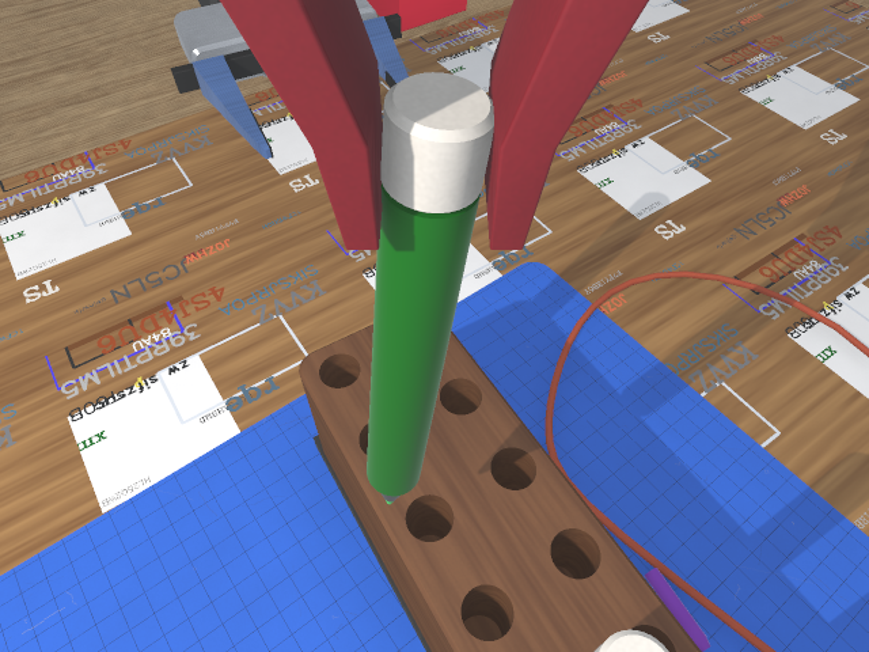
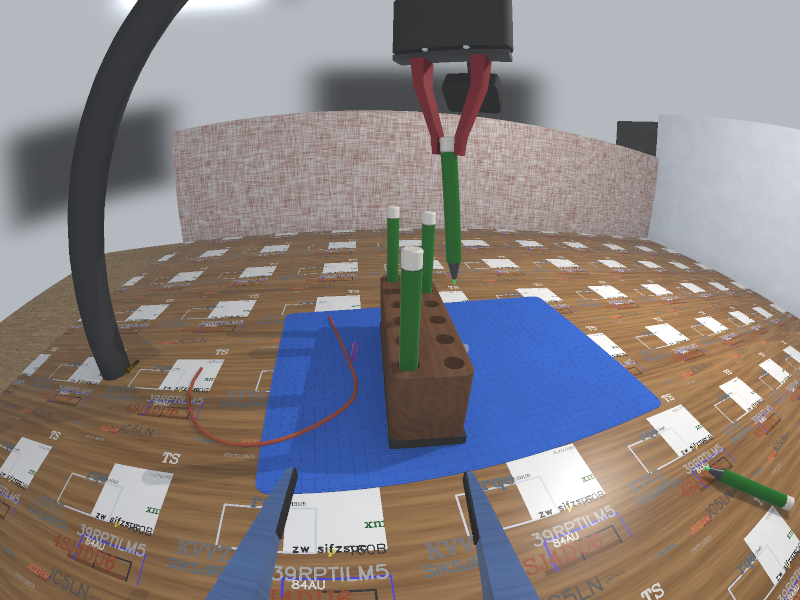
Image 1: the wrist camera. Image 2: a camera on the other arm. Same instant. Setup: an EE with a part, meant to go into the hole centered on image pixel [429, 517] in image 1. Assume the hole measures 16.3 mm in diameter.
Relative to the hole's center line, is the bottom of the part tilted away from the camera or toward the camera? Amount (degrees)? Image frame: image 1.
Away, 1°

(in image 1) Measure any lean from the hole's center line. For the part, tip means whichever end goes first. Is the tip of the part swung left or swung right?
It's swung left.

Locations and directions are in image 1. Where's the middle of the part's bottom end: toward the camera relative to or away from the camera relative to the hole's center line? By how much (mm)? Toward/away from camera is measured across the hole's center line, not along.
Toward, 7 mm

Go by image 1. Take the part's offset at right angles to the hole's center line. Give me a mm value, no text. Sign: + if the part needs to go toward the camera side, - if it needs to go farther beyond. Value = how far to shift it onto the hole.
-7

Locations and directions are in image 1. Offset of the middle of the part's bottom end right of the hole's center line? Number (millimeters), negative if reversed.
-12

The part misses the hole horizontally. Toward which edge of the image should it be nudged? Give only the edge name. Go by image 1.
right

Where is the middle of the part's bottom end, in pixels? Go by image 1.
(389, 501)

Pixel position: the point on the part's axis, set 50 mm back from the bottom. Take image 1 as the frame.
(400, 417)

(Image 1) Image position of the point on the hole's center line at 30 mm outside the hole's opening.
(429, 481)

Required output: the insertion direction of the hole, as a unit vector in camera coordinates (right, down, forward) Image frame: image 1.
[0.00, 0.61, 0.79]

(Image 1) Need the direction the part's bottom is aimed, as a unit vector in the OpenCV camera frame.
[-0.11, 0.60, 0.79]

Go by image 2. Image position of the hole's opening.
(437, 319)

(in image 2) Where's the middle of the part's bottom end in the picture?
(454, 284)

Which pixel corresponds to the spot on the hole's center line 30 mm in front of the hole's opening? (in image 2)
(439, 290)

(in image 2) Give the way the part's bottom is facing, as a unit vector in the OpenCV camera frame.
[0.08, 0.93, 0.37]

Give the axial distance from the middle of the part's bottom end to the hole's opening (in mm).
35 mm

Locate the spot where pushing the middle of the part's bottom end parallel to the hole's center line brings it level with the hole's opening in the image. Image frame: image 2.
(451, 318)

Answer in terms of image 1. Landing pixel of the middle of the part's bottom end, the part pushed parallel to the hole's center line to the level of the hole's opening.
(395, 542)

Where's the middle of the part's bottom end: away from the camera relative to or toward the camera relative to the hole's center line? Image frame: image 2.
Away

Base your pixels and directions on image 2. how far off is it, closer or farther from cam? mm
farther, 5 mm
